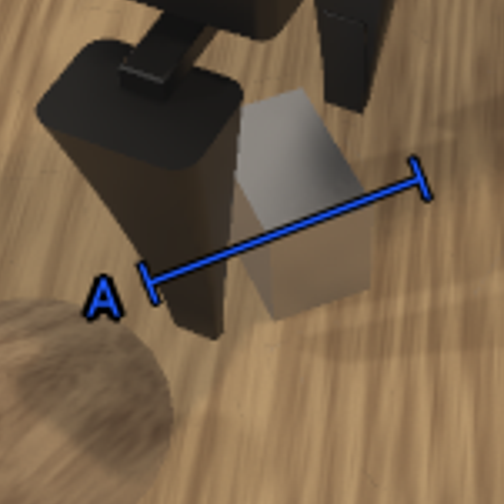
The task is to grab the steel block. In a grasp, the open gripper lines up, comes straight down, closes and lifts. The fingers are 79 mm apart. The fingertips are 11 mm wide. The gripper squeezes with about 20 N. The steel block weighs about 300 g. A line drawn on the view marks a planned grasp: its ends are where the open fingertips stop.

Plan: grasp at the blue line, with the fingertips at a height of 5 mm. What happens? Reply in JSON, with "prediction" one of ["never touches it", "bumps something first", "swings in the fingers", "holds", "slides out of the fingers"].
{"prediction": "holds"}
